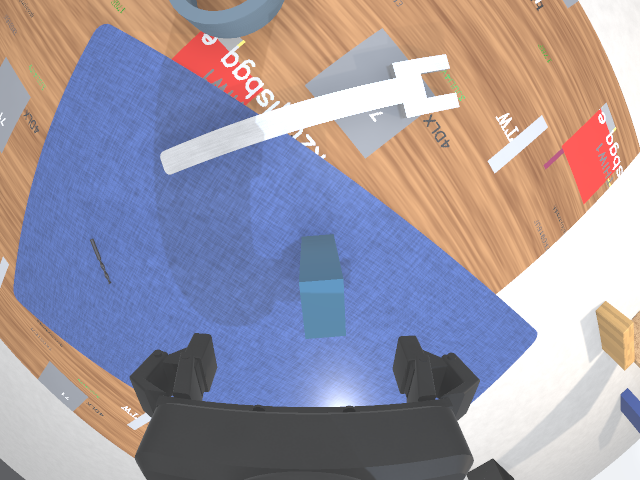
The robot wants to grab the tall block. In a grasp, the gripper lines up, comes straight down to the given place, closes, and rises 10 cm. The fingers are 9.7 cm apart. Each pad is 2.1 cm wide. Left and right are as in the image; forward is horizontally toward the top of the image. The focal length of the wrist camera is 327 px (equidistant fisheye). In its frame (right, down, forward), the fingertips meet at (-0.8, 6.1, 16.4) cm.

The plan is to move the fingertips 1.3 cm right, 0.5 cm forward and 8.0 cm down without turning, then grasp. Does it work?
Yes.
